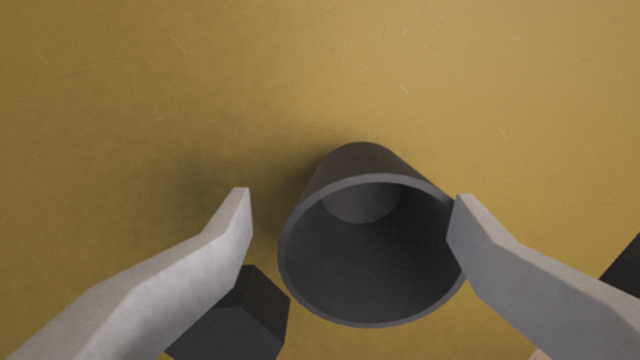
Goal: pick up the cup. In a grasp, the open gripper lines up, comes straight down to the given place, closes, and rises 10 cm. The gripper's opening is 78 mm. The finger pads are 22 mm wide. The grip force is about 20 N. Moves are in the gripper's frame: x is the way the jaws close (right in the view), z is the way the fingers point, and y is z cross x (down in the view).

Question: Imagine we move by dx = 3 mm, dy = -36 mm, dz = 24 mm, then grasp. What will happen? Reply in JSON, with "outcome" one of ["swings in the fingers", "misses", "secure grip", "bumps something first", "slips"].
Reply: {"outcome": "misses"}

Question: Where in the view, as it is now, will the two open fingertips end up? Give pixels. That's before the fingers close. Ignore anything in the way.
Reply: [264, 106] and [454, 110]

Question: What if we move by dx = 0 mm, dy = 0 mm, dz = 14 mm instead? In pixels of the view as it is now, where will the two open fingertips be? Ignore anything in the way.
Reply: [258, 194] and [439, 199]

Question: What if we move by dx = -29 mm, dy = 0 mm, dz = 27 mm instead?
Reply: [202, 179] and [368, 184]
